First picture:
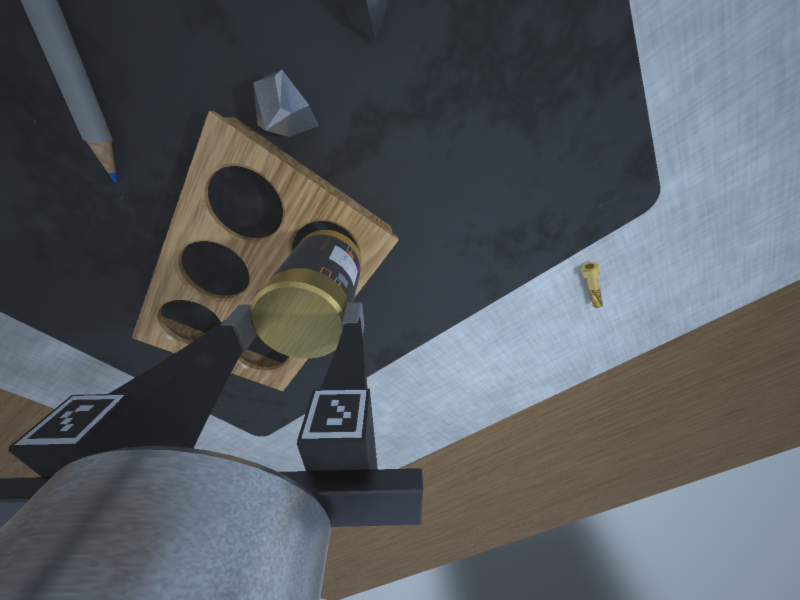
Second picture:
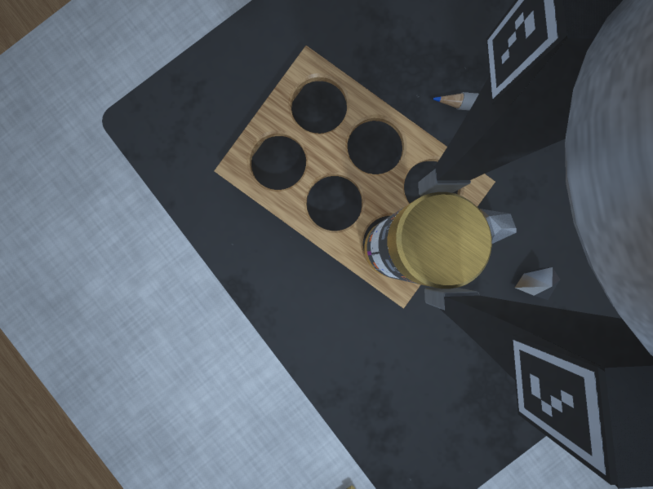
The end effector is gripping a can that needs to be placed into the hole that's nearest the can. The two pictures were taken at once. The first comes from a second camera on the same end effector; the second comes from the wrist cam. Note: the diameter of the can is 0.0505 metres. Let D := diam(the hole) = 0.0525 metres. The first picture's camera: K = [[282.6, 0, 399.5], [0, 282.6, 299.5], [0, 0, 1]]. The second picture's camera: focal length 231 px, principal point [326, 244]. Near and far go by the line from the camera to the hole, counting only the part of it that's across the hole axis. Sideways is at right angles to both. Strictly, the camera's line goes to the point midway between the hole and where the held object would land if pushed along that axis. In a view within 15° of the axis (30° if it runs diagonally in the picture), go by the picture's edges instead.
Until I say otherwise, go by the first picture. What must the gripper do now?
Tilt the can's tail end 4° right, pivoting on its leading end. Shift the can 5.0 mm left. Then guide it straight in.
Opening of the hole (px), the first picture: [325, 254]
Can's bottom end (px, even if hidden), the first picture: [329, 260]
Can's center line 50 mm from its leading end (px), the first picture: [314, 292]
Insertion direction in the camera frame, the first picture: [-0.08, -0.55, 0.83]
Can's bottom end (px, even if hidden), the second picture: [392, 248]
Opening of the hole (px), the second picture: [392, 243]
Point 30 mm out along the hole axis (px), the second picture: [402, 243]
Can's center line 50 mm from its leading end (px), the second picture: [416, 244]
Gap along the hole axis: 8.2 mm
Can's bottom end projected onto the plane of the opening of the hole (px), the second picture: [389, 248]
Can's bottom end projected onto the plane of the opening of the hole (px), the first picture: [331, 256]
